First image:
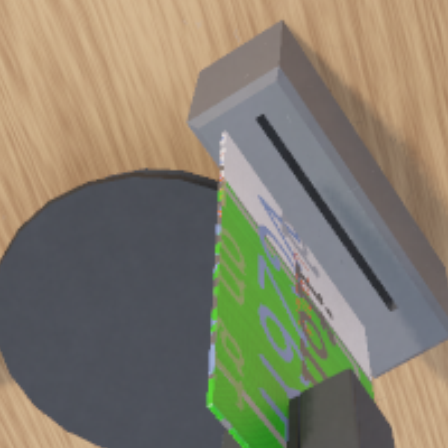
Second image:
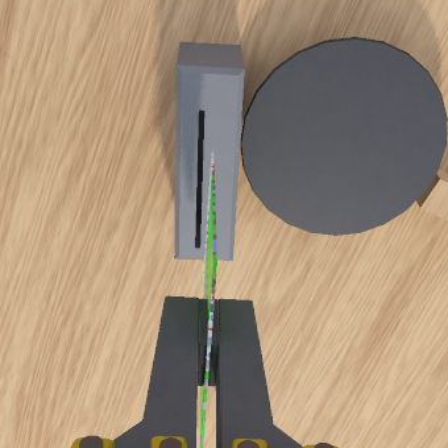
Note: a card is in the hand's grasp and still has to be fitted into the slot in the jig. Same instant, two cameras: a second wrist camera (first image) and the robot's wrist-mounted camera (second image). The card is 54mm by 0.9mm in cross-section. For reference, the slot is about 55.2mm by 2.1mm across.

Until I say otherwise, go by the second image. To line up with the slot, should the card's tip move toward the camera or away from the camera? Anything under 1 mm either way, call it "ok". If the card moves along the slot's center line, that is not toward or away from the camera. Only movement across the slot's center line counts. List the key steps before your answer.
The second image: tip at (207, 225), slot at (199, 182)
The first image: tip at (297, 235), slot at (330, 217)
Let g be the gap along the axis, d the offset away from the second image's camera, and s the offset to the right in the second image
s ≈ 3.2 mm
In the second image it looks 14.6 mm out along the axis: 0.41 g + 0.91 d - 0.01 s = 14.6
In the first image it looks 3.4 mm out along the axis: 0.42 g - 0.77 d + 0.47 s = 3.4
Solving: g = 18.6 mm, d = 7.7 mm
=> toward

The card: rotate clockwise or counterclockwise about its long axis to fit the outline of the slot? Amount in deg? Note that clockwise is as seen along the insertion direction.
2 deg counterclockwise

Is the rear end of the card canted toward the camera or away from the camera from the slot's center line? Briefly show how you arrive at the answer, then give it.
If it were straight, the card would be seen about 27° from end-on
It's seen about 23° from end-on
Its rear end leans 27 - 23 = 4° toward the camera, so its tip points away from the camera
=> toward
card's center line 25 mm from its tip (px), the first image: (301, 301)
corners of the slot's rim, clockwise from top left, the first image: (255, 119), (264, 114), (397, 306), (389, 311)
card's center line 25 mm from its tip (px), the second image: (207, 255)
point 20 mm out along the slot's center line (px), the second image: (198, 206)
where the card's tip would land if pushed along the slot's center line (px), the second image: (207, 202)
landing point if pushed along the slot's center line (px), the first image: (298, 197)

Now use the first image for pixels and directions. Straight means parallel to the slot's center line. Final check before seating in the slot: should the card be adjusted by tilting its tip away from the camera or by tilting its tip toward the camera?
It should be adjusted by tilting its tip 4° away from the camera.

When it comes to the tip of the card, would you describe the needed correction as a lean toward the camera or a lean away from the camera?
Away

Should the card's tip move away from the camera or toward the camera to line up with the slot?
away

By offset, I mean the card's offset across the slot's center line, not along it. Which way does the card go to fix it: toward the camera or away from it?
Away from the camera, 4.7 mm.
